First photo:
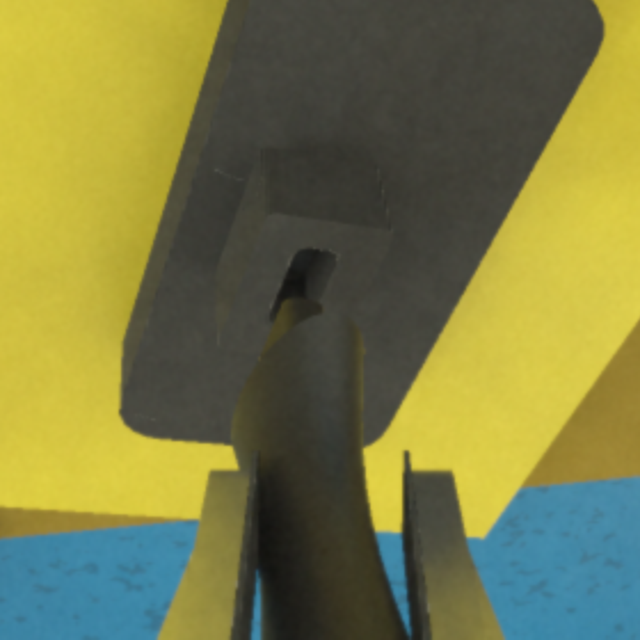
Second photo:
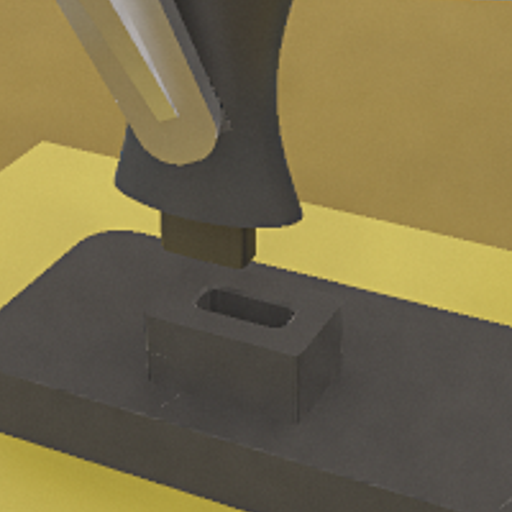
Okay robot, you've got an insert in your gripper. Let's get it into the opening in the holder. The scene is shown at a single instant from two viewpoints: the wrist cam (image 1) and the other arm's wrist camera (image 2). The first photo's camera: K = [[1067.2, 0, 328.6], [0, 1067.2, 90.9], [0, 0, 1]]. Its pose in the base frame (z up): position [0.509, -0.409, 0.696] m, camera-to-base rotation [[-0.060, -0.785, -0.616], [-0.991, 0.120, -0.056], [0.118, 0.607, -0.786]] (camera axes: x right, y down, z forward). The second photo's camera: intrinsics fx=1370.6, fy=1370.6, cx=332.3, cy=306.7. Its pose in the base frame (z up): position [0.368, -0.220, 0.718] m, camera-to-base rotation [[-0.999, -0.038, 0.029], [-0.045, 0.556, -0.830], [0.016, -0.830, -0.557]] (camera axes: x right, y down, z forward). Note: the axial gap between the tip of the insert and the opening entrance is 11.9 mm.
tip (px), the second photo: (208, 252)
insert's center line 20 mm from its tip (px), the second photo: (204, 141)
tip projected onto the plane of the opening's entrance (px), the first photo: (281, 269)
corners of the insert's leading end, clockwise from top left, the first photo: (285, 296), (323, 301), (291, 372), (254, 368)
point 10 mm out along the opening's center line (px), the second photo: (243, 254)
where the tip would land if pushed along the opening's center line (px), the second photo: (211, 313)
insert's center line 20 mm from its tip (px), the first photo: (303, 466)
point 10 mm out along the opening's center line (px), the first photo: (310, 346)
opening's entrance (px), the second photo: (244, 305)
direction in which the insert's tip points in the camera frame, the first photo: [-0.12, -0.61, 0.78]
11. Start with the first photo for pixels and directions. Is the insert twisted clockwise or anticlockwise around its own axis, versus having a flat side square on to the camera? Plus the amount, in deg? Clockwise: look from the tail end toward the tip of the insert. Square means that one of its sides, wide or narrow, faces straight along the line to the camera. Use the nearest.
21.1° clockwise
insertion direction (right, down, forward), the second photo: [-0.02, 0.83, 0.56]
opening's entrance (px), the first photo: (303, 292)
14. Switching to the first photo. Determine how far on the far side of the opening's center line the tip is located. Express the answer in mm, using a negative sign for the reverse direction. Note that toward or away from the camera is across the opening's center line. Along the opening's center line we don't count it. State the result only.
-5.3
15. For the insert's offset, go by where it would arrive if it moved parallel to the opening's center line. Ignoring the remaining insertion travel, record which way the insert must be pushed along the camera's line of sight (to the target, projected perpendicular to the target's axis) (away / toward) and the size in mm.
Away, 5.3 mm
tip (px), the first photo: (288, 335)
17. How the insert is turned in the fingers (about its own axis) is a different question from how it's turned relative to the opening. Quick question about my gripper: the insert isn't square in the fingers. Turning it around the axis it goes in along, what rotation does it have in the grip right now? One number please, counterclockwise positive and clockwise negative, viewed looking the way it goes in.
-18.2°
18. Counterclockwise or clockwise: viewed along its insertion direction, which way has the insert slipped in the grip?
It has slipped clockwise in the grip.
